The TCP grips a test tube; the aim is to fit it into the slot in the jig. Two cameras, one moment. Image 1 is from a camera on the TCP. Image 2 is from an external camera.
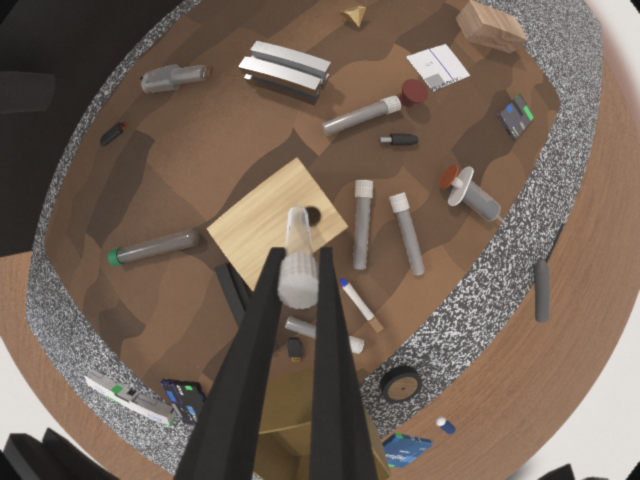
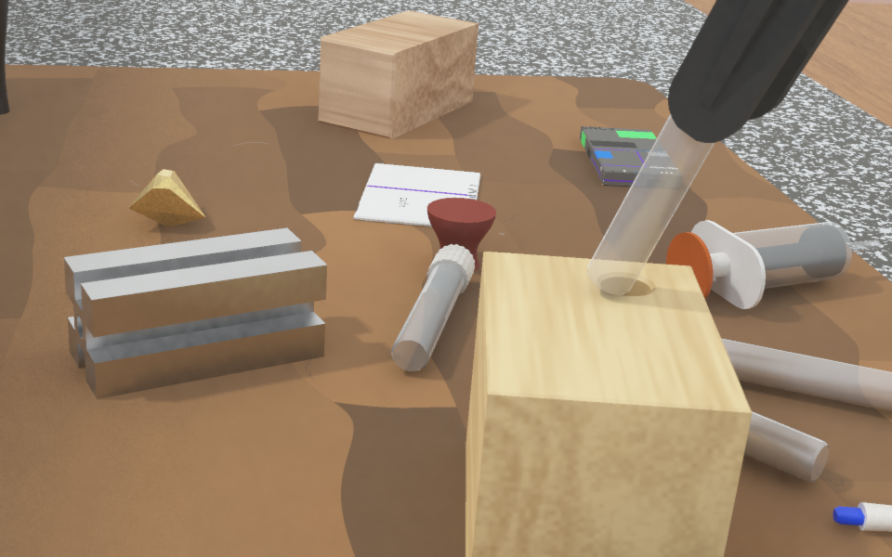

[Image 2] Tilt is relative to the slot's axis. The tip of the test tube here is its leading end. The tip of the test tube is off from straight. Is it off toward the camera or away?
away
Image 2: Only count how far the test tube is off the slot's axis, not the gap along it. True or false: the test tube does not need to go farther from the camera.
False
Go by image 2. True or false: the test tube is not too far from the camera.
True
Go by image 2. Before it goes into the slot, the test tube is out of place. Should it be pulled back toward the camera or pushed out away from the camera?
Pushed out
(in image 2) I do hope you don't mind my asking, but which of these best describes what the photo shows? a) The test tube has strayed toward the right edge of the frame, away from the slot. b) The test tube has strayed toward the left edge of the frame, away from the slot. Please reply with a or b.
b
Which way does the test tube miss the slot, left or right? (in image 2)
left
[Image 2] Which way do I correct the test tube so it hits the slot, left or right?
right
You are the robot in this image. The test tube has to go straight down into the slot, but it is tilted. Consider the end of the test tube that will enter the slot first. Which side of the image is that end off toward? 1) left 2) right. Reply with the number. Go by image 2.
1
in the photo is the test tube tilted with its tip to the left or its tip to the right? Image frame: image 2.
left
